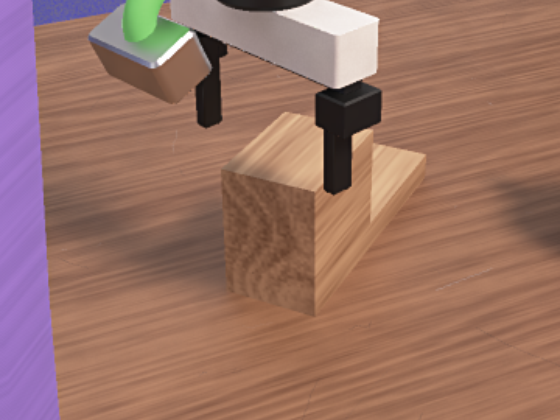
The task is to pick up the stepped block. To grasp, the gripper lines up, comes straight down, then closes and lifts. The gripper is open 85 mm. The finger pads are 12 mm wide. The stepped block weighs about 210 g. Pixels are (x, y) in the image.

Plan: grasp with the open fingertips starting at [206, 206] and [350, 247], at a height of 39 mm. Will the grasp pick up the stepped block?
Yes.
